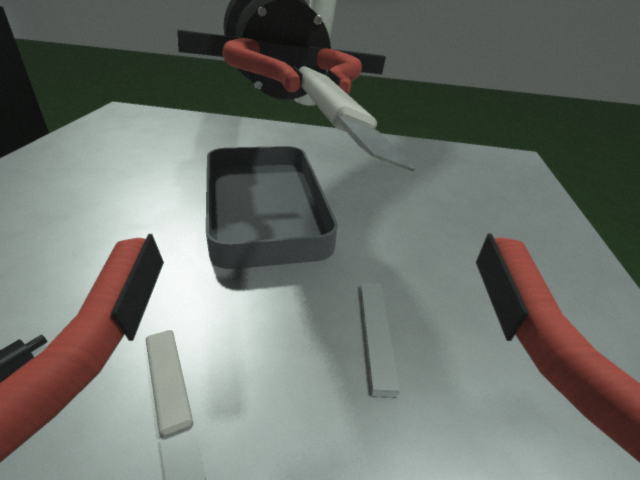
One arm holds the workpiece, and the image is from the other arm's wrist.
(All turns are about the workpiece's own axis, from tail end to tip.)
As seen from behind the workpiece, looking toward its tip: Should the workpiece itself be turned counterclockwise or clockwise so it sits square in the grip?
Clockwise

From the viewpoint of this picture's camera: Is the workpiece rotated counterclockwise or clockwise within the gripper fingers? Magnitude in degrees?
16.3° clockwise

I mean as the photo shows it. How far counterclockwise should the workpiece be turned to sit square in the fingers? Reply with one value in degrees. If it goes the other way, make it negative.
+16.3

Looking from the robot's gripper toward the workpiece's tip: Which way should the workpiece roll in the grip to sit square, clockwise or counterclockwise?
Clockwise
